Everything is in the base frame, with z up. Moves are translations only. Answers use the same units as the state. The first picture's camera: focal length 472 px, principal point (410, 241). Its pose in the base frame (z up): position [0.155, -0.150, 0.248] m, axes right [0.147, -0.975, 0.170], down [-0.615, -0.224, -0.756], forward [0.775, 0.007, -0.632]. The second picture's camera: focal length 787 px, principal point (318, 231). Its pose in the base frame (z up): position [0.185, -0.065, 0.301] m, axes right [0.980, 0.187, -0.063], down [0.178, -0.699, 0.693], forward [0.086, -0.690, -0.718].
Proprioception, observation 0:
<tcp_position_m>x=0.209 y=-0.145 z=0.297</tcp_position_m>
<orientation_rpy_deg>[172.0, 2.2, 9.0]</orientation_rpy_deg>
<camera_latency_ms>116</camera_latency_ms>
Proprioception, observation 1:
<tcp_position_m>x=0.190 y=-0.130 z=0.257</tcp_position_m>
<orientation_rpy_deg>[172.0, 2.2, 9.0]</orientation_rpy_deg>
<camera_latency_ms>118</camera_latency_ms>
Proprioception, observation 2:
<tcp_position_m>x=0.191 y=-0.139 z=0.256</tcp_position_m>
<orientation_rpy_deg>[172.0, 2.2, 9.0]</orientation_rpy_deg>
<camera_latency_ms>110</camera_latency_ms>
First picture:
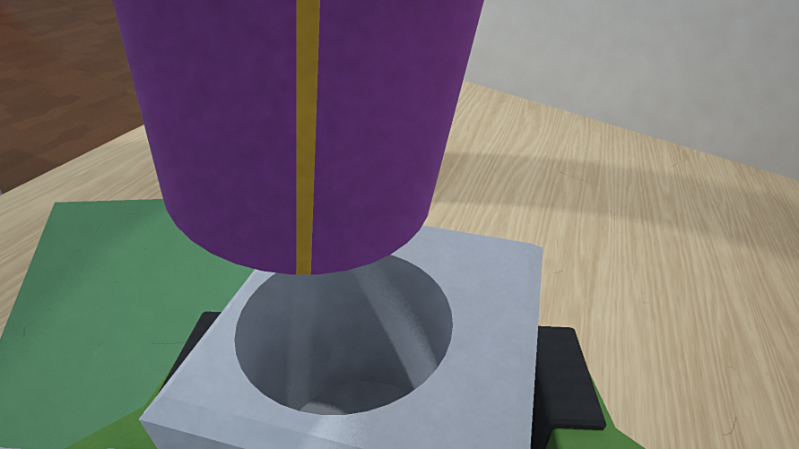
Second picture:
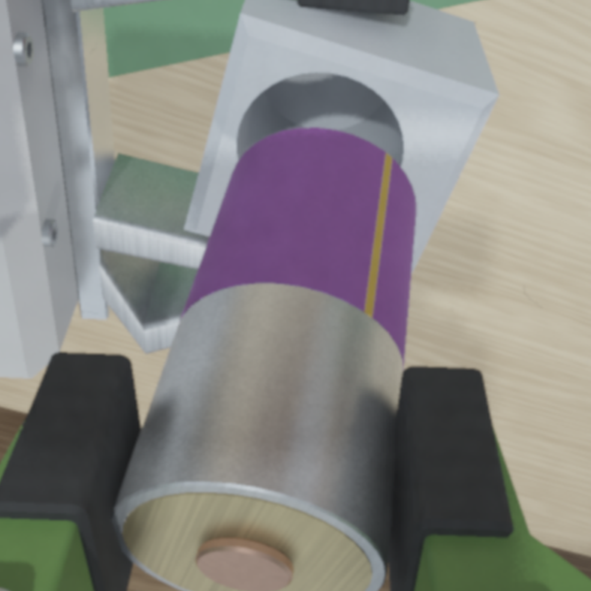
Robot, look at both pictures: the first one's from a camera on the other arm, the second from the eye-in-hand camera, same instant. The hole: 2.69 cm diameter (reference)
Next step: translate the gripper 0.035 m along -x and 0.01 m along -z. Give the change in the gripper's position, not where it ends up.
x=-0.035 y=0.000 z=-0.010
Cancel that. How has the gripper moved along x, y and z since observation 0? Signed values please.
x=-0.018 y=0.006 z=-0.041
